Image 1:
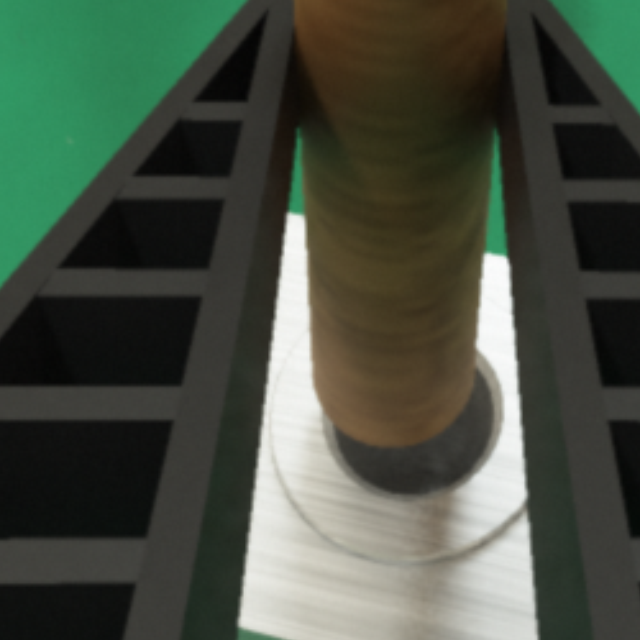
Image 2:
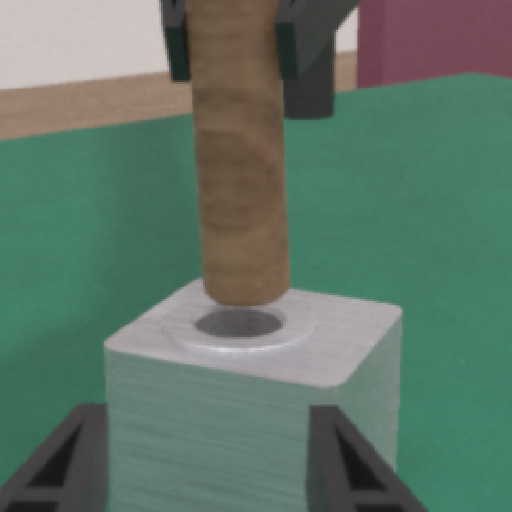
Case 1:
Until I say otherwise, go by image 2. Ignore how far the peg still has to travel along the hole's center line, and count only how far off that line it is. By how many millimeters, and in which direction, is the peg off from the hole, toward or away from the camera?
1.4 mm toward the camera
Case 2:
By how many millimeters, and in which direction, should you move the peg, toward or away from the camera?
1.4 mm away from the camera
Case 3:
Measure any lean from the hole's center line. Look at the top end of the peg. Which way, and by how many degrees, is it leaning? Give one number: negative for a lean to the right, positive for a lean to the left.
+3°
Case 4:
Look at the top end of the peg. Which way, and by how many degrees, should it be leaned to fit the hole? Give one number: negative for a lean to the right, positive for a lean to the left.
-3°
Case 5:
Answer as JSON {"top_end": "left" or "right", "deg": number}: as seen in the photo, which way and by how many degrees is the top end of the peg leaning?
{"top_end": "left", "deg": 3}
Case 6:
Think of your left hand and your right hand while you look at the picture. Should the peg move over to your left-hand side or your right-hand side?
It should move over to the left-hand side.
